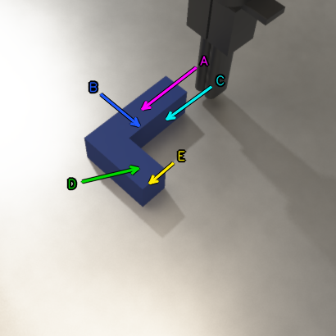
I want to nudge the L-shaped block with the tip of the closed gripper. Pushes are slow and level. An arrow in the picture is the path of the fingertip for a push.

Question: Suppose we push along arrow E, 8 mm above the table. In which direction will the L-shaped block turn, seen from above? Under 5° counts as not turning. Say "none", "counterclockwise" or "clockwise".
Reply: clockwise
